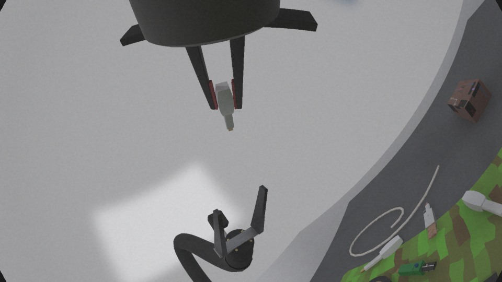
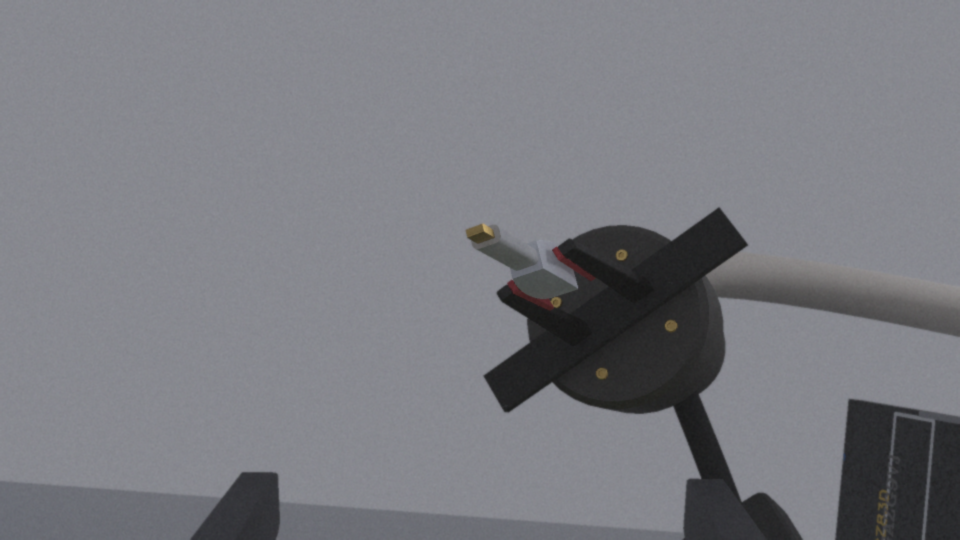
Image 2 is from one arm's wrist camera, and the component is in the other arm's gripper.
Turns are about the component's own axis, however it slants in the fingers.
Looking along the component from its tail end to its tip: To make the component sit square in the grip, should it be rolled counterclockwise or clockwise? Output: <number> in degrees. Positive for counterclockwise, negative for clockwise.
-18
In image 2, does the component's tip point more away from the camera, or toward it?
toward
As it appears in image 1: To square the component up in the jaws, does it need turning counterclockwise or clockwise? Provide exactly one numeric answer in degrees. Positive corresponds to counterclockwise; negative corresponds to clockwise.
-18
